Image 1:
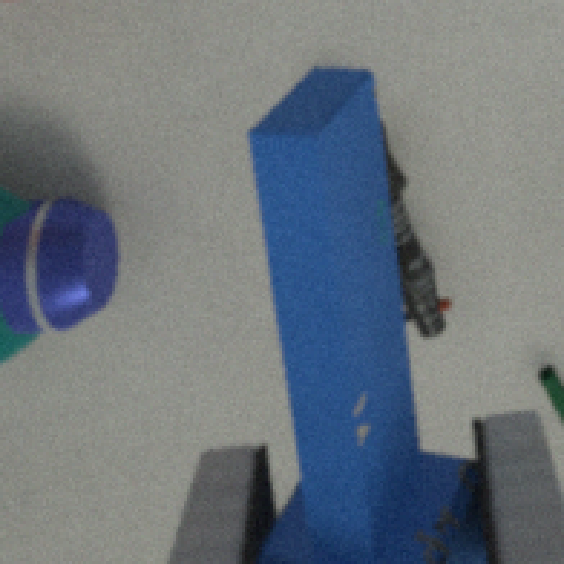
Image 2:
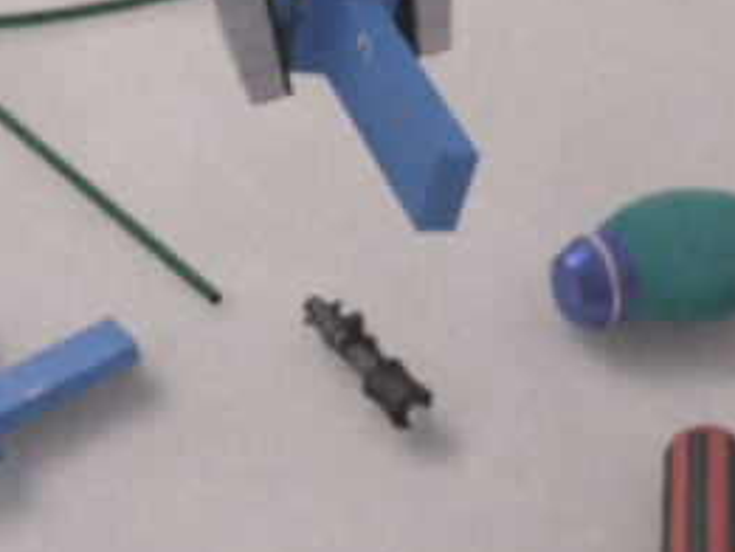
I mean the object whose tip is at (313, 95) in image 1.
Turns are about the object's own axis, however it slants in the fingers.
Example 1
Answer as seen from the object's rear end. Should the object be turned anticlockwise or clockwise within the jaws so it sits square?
Clockwise

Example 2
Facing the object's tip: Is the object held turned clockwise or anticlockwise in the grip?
Clockwise

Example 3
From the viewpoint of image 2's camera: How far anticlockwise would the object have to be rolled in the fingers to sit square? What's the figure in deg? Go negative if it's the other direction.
21.5

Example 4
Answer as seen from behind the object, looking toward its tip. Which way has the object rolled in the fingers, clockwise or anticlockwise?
Anticlockwise
